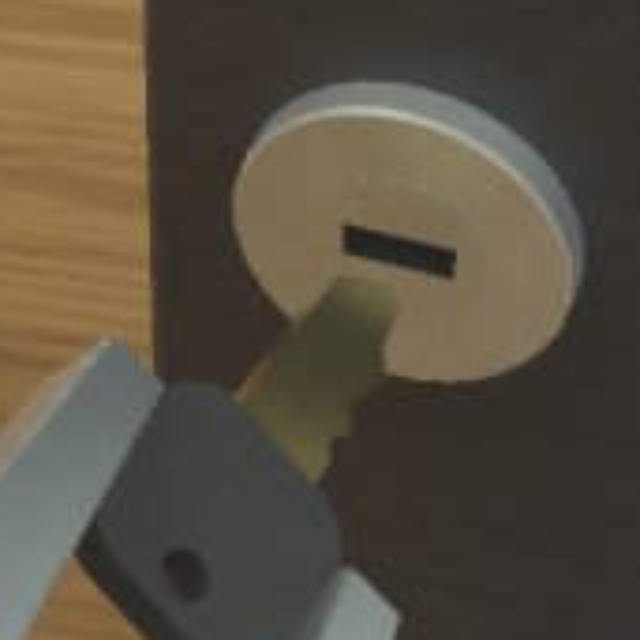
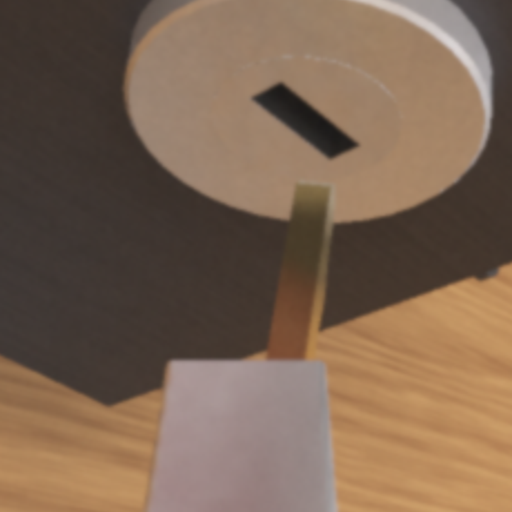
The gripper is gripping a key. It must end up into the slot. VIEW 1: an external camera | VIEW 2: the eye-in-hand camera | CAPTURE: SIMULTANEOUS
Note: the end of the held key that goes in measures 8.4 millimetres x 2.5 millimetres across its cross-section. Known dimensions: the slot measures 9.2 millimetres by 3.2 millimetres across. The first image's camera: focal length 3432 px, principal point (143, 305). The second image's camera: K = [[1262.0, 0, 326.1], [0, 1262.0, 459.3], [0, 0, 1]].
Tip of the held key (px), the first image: (382, 298)
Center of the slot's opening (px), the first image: (398, 251)
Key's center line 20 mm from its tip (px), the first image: (261, 459)
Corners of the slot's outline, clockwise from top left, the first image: (343, 222), (456, 250), (454, 280), (342, 253)
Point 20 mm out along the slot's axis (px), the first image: (314, 427)
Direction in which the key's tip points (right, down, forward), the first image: [0.48, -0.58, 0.66]
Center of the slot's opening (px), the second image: (306, 121)
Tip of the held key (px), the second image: (318, 194)
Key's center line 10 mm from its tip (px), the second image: (301, 301)
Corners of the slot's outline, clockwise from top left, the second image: (249, 97), (281, 80), (361, 145), (329, 159)
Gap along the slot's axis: 6.6 mm
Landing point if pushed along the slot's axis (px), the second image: (324, 121)
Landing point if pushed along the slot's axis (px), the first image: (408, 243)
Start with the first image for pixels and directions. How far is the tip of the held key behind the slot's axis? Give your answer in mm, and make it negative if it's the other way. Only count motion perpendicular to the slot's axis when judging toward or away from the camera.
-1.3
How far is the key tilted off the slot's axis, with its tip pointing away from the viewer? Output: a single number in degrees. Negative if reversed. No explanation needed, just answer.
1
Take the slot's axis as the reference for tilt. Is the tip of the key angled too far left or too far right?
Too far right
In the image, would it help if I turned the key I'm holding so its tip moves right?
No
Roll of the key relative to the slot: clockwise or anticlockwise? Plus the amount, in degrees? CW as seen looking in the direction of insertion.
41° clockwise
